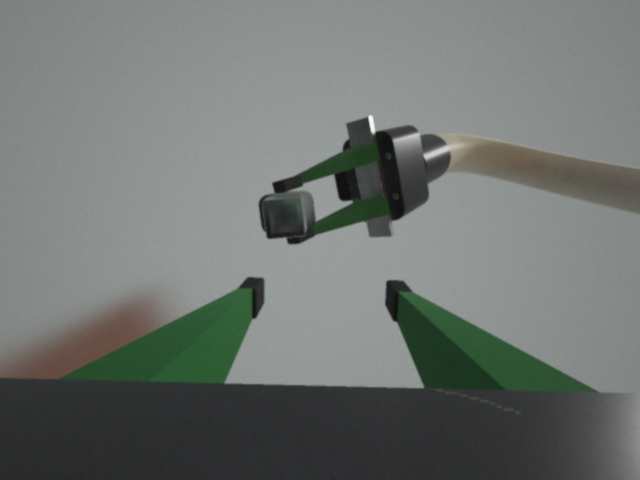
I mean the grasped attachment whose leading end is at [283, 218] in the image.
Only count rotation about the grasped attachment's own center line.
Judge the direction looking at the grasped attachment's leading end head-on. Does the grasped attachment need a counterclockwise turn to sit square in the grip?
yes
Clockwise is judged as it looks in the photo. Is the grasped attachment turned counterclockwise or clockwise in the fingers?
clockwise
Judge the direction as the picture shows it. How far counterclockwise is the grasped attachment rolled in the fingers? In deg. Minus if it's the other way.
-8
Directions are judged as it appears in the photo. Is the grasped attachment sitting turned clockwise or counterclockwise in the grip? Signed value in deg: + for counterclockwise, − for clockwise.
-8
